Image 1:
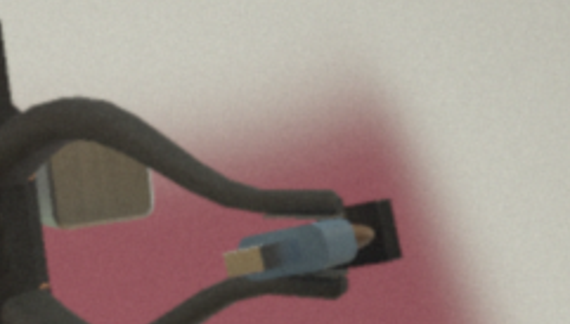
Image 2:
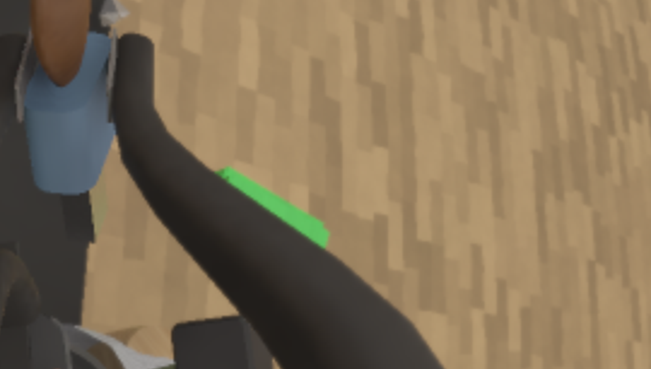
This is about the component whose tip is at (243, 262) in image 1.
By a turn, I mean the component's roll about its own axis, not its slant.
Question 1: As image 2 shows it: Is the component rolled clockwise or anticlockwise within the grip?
clockwise
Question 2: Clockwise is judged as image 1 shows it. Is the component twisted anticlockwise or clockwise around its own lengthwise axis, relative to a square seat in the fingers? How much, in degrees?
11° anticlockwise
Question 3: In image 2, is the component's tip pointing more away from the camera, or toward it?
away
